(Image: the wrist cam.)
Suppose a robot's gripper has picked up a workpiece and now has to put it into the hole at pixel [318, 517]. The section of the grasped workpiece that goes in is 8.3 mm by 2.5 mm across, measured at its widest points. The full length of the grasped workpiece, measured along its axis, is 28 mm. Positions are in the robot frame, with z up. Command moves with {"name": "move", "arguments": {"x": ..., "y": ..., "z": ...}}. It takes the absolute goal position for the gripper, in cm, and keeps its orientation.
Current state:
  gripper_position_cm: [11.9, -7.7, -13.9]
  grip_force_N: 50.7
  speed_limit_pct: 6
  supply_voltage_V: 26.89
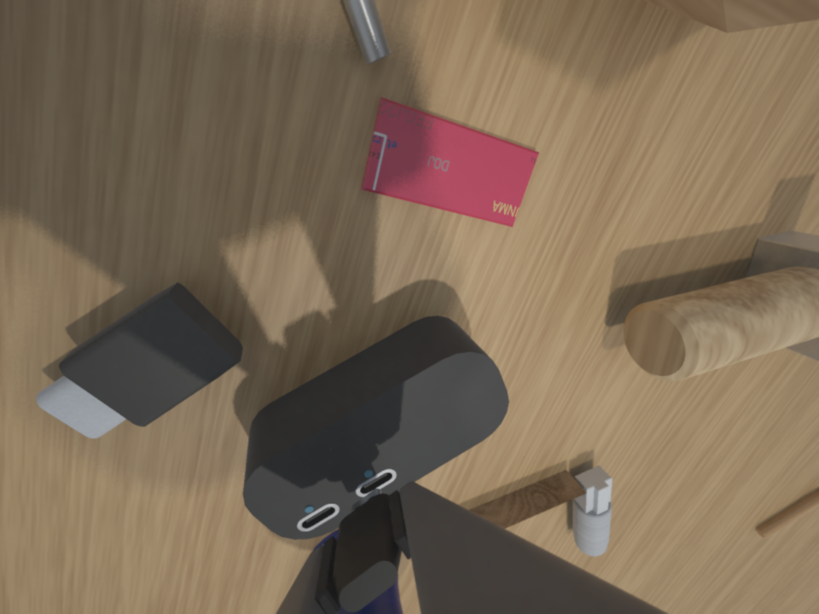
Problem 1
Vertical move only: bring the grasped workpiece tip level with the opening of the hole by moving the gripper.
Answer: {"name": "move", "arguments": {"x": 11.9, "y": -7.7, "z": -14.2}}

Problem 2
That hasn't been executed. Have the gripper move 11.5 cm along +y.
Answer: {"name": "move", "arguments": {"x": 11.9, "y": 3.8, "z": -13.9}}
